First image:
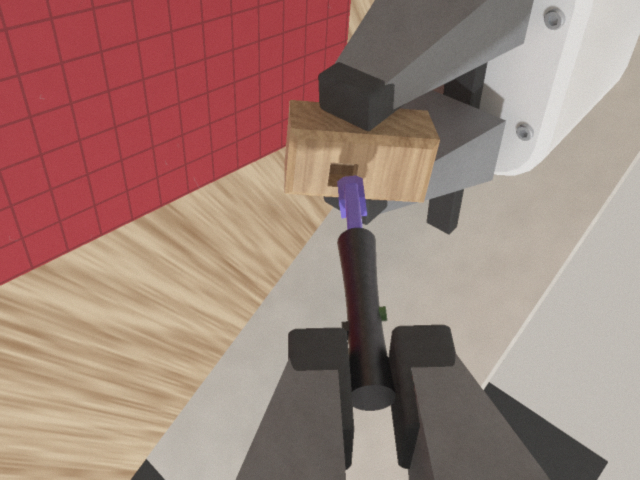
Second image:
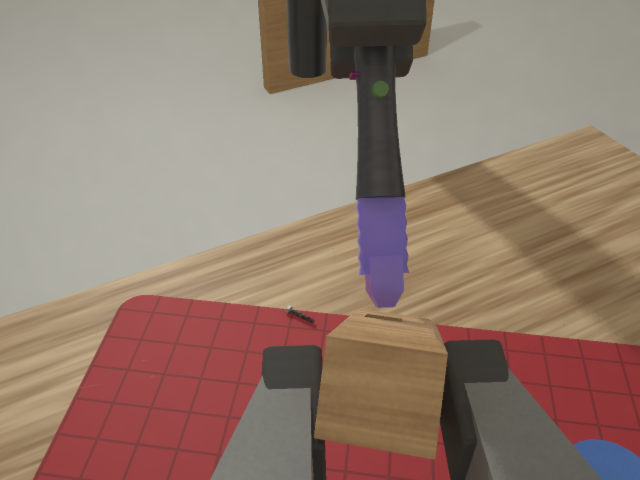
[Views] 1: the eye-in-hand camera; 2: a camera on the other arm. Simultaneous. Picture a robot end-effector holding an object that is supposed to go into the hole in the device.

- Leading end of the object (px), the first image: (350,180)
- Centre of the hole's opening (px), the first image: (342,175)
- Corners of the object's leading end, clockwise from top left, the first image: (343,176), (356,175), (357,184), (344,186)
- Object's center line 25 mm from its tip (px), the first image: (359,267)
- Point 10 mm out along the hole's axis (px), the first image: (346,200)
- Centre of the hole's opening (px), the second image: (384,317)
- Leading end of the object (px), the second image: (385,306)
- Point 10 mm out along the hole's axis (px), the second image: (391,260)
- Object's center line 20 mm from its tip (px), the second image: (380,189)
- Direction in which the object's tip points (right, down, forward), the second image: [0.04, 1.00, -0.05]
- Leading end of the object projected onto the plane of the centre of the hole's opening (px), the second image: (383,318)
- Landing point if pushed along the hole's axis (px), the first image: (349,175)

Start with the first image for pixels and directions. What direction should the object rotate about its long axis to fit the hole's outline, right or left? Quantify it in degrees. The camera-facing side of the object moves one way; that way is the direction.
14.0° right

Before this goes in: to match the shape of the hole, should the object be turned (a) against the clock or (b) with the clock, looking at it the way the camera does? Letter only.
b

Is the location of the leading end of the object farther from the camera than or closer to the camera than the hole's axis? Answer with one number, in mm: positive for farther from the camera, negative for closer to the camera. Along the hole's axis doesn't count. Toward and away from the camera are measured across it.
0

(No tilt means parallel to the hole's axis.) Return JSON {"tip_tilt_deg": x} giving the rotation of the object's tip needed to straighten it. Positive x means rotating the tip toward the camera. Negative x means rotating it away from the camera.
{"tip_tilt_deg": -9.0}

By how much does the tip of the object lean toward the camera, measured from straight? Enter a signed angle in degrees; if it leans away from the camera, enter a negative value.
9.0°

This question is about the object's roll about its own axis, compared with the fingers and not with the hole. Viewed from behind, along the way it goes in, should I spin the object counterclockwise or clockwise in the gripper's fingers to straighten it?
clockwise

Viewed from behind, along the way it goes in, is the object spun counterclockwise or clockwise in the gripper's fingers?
counterclockwise
